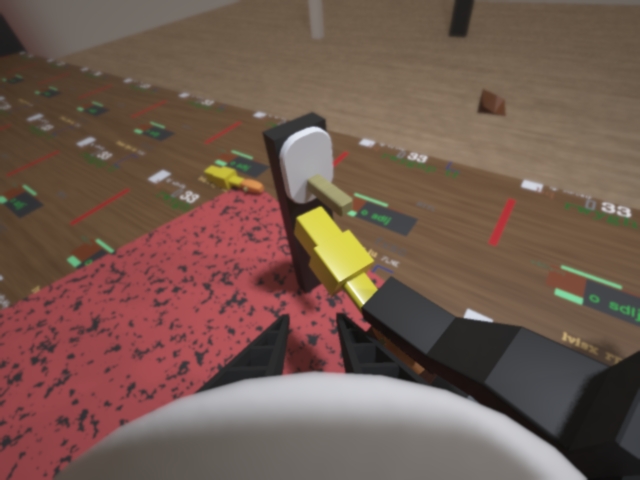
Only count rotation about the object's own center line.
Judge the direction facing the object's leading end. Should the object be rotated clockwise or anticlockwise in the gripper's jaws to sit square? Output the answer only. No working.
clockwise
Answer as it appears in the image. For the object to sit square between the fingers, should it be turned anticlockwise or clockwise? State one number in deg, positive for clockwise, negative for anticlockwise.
-12
